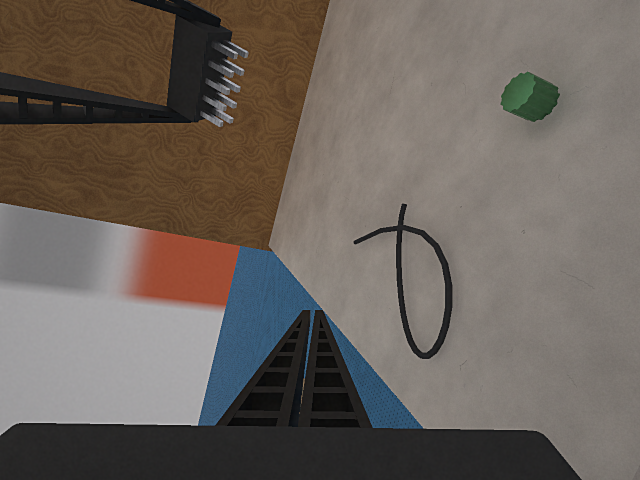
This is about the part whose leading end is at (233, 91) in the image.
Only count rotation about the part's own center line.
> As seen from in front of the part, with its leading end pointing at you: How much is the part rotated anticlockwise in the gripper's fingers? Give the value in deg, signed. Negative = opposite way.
5
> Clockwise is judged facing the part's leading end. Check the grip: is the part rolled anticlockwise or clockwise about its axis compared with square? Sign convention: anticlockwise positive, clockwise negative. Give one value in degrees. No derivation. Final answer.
5
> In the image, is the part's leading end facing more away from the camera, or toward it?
Toward
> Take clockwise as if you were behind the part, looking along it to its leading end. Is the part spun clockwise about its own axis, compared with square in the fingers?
Yes
